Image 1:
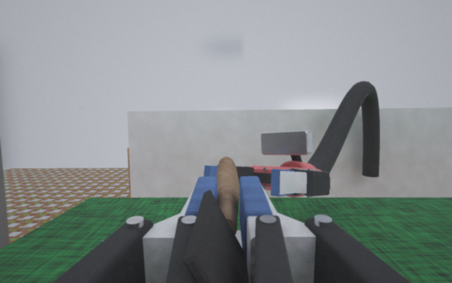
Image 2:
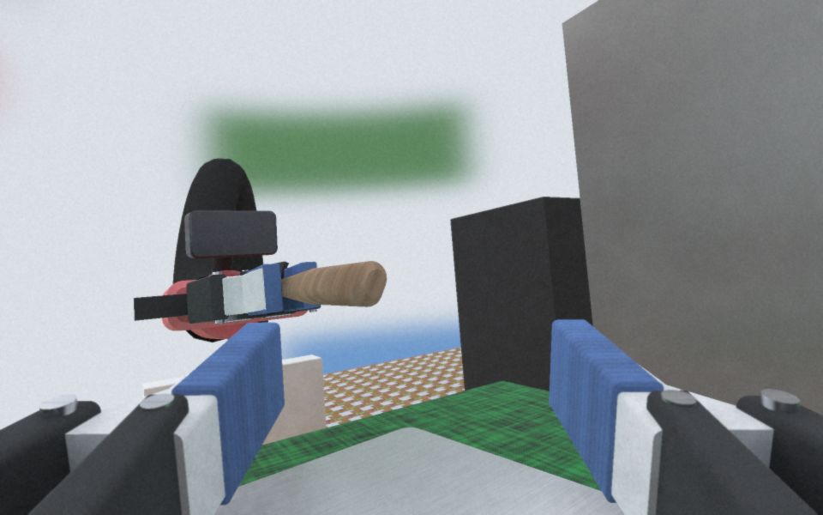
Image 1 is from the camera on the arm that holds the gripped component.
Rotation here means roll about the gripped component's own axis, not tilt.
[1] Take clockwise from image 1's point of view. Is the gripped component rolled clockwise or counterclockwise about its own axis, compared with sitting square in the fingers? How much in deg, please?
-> 27° counterclockwise
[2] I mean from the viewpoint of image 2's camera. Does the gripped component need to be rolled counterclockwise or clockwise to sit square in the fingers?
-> counterclockwise
